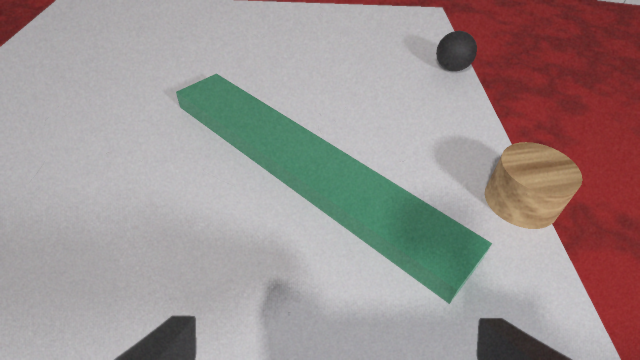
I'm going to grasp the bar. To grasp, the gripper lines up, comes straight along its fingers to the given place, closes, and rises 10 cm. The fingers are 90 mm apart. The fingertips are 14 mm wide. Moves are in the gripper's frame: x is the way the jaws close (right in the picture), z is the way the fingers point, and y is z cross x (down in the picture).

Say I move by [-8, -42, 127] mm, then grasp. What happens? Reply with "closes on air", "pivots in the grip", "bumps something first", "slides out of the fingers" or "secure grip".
bumps something first

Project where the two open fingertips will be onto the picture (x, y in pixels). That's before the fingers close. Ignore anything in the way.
[241, 172] and [384, 174]

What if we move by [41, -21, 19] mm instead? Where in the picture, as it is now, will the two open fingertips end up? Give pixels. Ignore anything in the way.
[324, 255] and [569, 258]

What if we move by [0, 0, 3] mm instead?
[199, 330] and [473, 332]

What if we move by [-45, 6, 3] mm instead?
[60, 347] and [338, 348]

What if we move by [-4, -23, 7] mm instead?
[187, 259] and [460, 262]

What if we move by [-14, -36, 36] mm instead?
[186, 204] and [410, 207]

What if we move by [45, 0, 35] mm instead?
[332, 294] and [550, 296]

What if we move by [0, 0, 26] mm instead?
[216, 301] and [448, 303]
